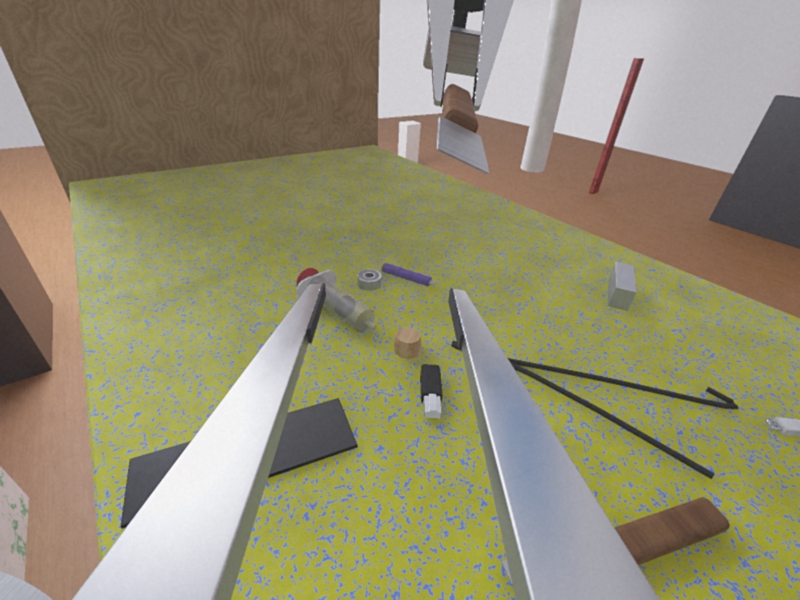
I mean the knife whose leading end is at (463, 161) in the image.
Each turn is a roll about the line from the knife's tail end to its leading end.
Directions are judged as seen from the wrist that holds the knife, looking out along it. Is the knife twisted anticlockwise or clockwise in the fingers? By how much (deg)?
Anticlockwise, 18°

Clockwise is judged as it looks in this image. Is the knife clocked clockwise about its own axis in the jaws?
Yes

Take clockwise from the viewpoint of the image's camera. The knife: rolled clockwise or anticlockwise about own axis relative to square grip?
Clockwise

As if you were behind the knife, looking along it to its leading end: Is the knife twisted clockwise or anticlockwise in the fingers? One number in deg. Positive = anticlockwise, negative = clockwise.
18
